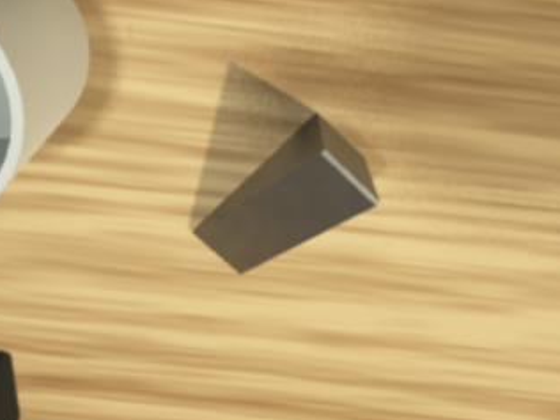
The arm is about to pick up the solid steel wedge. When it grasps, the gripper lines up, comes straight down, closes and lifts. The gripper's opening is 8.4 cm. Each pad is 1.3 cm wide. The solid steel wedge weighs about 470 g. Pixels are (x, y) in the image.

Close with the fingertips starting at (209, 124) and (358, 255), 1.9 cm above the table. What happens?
It's held firmly, and lifts cleanly.
